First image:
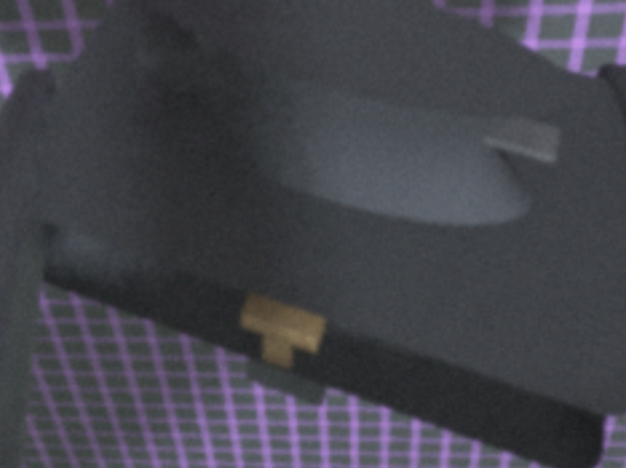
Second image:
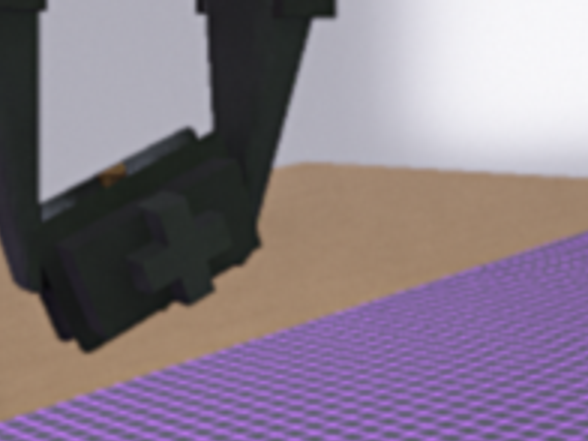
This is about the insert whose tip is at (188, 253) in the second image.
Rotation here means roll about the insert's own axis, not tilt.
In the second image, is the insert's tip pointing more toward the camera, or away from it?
toward
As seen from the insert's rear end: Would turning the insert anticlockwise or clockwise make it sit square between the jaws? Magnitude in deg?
21 degrees anticlockwise
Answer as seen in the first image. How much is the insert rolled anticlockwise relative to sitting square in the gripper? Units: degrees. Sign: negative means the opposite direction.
-21
